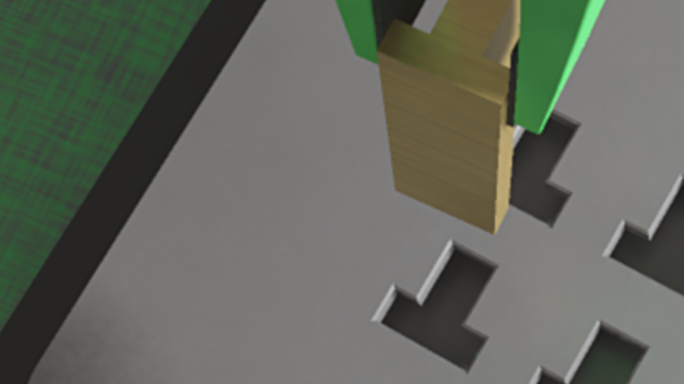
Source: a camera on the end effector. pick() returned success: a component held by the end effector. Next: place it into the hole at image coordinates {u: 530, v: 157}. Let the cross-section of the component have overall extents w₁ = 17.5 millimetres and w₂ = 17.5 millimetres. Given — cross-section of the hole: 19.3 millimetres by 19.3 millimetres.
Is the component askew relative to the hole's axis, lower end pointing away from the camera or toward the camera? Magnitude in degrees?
toward, 3°
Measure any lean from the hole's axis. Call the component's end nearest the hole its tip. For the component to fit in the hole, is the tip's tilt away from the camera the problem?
No
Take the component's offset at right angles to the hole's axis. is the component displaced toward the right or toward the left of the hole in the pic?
toward the left
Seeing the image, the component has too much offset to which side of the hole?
The left
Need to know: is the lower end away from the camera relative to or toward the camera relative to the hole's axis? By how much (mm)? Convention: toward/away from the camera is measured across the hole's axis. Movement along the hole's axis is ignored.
toward, 11 mm
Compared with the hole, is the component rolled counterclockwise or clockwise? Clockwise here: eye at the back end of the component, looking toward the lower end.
counterclockwise
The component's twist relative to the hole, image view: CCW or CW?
CCW
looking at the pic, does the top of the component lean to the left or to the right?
right
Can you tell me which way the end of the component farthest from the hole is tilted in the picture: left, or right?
Right
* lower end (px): (468, 166)
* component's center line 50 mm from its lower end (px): (468, 24)
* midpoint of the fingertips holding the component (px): (469, 55)
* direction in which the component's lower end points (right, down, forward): [0.04, 0.32, 0.95]
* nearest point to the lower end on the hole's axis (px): (515, 88)
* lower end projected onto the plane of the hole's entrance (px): (489, 225)
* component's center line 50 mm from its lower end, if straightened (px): (427, 51)
